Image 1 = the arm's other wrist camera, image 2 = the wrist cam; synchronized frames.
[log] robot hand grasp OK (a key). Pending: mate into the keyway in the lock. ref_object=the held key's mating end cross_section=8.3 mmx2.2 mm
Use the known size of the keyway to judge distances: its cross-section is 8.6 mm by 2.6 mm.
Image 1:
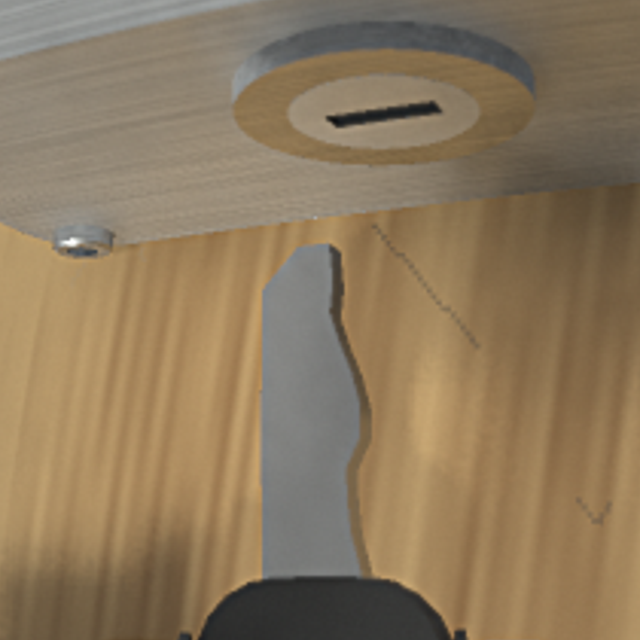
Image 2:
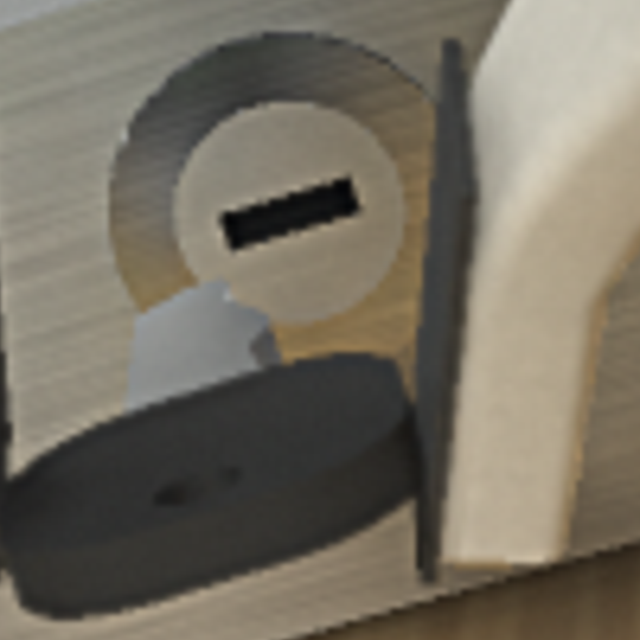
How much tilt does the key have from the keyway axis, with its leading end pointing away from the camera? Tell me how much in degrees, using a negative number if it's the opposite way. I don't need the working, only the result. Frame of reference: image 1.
0
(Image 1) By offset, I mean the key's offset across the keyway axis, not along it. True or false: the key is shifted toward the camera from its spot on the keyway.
False
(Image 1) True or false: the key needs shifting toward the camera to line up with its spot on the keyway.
True
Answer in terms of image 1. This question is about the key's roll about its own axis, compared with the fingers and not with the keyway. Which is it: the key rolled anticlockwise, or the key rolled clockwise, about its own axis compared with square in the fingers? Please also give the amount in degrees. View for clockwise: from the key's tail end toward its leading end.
19° anticlockwise
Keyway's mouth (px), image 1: [383, 114]
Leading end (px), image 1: [319, 248]
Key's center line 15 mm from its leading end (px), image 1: [319, 448]
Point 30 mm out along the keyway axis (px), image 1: [390, 522]
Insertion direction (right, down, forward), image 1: [-0.03, -0.99, 0.14]
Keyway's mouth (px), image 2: [289, 213]
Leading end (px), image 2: [209, 301]
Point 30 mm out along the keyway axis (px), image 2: [312, 337]
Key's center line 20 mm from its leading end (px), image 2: [209, 394]
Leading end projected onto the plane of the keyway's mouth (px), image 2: [208, 265]
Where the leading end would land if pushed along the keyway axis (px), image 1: [320, 132]
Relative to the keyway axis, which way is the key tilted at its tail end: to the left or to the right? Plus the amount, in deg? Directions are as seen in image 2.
0°
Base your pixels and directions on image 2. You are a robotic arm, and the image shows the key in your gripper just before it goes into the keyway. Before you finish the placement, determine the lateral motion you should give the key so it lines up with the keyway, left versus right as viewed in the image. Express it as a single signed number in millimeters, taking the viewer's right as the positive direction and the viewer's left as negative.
+5 mm
